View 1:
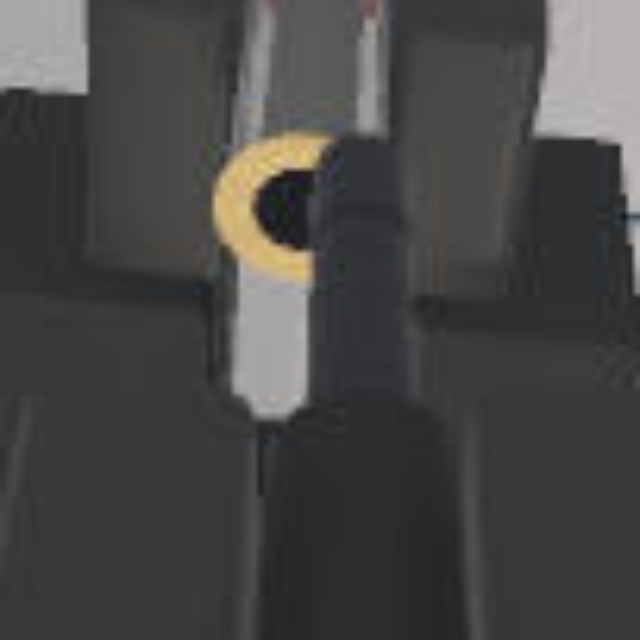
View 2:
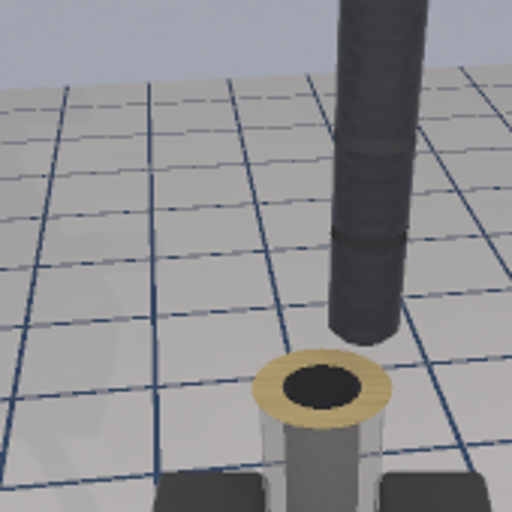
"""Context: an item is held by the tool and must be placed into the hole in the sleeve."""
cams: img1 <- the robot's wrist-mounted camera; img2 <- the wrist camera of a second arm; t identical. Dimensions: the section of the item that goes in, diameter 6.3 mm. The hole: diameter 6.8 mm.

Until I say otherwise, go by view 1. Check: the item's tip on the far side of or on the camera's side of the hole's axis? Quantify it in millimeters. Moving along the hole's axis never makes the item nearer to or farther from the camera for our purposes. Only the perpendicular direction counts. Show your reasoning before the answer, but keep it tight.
View 1: tip at [361, 167], hole at [302, 210]
View 2: tip at [363, 333], hole at [322, 386]
Let g be the gap along the axis, d the offset away from view 1's camera, and s the offset to the right in view 1
s ≈ 3.7 mm
In view 1 it looks -3.1 mm out along the axis: 0.58 g + 0.81 d - 0.02 s = -3.1
In view 2 it looks 4.6 mm out along the axis: 0.83 g - 0.56 d + 0.01 s = 4.6
Solving: g = 2.0 mm, d = -5.2 mm
So: 5.2 mm to the camera's side

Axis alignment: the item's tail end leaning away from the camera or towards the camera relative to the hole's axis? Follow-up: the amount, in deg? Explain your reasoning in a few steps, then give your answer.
If it were straight, the item would be seen about 34° from end-on
It's seen about 32° from end-on
Its tail end leans 34 - 32 = 2° towards the camera, so its tip points away from the camera
So: 2 degrees towards

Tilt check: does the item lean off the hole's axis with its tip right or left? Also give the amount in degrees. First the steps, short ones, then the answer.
Tip at [361, 167]
30 mm back along its center line: [361, 466]
If it were straight, that would be at [344, 484]
The difference has a component of 15.6 px right
At about 18.45 px/mm, that's 15.6 / 18.45 = 0.8 mm
Its tail end leans asin(0.8 / 30) = 2° that way, so its tip points left
So: 2 degrees left
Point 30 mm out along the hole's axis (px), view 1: [274, 519]
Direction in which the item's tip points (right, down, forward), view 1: [0.01, -0.68, 0.74]
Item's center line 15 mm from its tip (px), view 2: [373, 160]
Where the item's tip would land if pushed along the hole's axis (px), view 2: [362, 353]
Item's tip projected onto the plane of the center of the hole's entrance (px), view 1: [362, 150]
